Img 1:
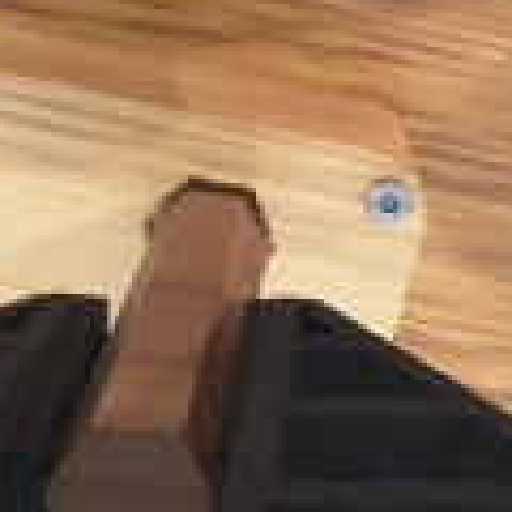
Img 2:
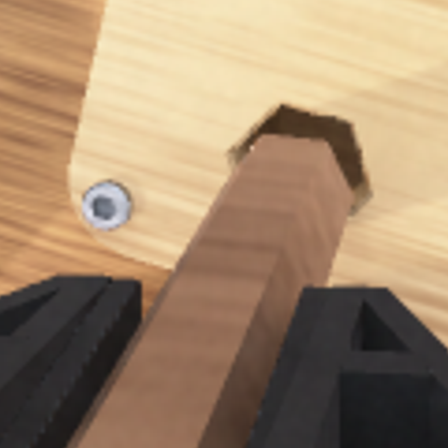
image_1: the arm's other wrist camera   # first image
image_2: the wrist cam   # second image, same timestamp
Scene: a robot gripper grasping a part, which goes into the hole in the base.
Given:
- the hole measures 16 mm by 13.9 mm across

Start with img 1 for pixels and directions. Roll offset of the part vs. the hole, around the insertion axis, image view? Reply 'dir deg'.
ccw 8
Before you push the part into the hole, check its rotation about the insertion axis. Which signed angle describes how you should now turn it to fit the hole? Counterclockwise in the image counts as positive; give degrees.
-8°
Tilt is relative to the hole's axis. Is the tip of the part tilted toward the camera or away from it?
away
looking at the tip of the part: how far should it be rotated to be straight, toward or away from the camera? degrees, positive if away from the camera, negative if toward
-4°
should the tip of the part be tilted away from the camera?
no
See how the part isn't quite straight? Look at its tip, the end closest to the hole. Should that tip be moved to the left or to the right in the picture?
Left
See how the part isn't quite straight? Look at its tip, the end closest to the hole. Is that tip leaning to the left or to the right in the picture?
Right
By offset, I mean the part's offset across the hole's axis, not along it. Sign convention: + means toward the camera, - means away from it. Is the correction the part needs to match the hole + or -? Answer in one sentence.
The correction is -.
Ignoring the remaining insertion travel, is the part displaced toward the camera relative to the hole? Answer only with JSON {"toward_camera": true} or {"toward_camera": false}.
{"toward_camera": true}
